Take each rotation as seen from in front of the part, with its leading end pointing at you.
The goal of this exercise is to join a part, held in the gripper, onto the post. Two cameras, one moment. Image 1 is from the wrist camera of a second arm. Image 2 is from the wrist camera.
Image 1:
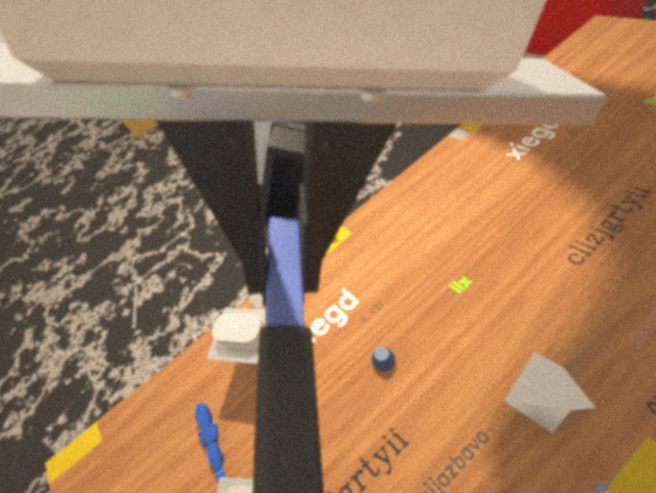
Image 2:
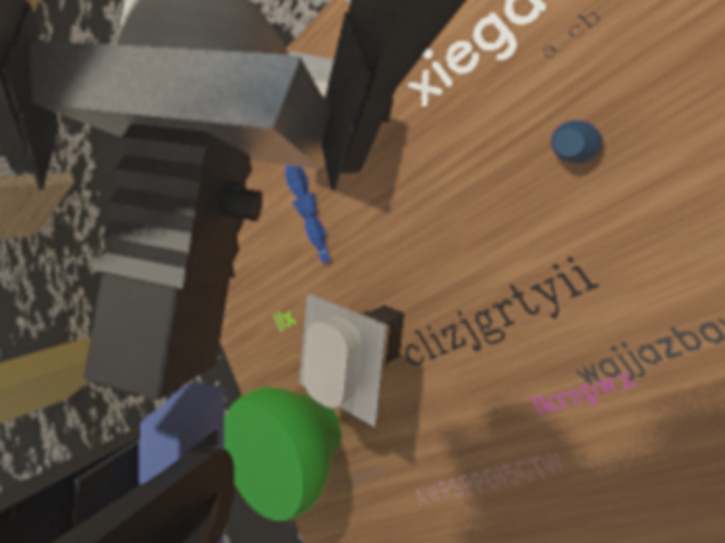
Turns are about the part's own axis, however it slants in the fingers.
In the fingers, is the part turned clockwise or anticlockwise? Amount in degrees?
22° anticlockwise
